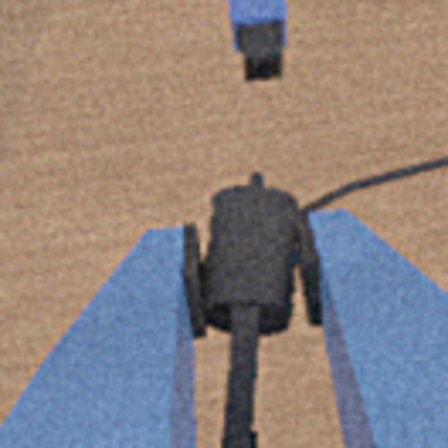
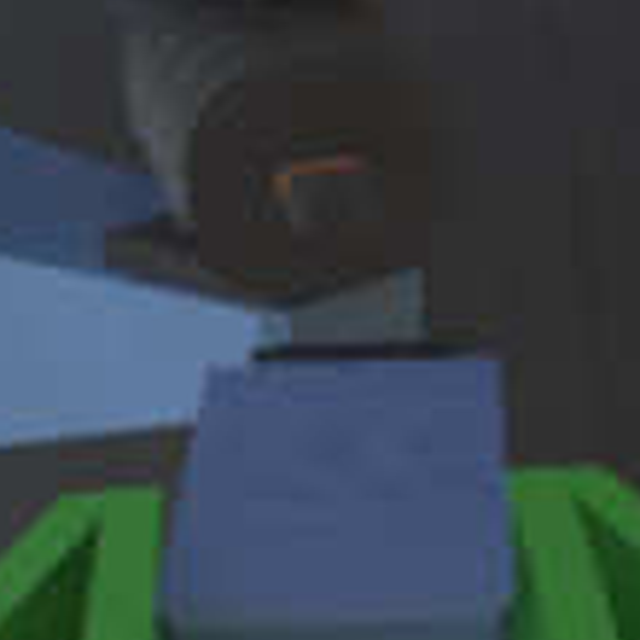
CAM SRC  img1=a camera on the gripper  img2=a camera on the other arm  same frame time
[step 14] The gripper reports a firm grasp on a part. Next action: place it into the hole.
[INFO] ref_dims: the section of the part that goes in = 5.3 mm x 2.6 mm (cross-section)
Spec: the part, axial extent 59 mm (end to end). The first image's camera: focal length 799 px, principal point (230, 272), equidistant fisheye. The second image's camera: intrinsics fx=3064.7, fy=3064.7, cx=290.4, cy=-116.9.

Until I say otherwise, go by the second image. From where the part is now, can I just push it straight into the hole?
Not yet. Tilt the part's rear end 17° right and 7° farther from the camera, pivoting on its tip. Move the part 1.7 mm right and 3.5 mm farther from the camera. Then push it straight in.
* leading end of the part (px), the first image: (257, 180)
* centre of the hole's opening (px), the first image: (264, 70)
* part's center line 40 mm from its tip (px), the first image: (241, 395)
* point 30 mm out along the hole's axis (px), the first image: (282, 222)
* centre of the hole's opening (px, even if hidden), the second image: (361, 413)
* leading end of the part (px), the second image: (345, 218)
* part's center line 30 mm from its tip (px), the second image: (229, 32)
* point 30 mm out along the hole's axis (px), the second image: (372, 241)
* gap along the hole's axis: 22.0 mm
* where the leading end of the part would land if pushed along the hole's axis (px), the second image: (332, 341)
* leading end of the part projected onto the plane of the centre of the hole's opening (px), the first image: (244, 69)
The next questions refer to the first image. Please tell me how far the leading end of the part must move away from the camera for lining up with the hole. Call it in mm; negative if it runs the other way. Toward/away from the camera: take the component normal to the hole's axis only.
1.3
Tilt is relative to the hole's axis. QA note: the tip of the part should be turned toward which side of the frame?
Left
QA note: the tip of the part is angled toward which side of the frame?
Right
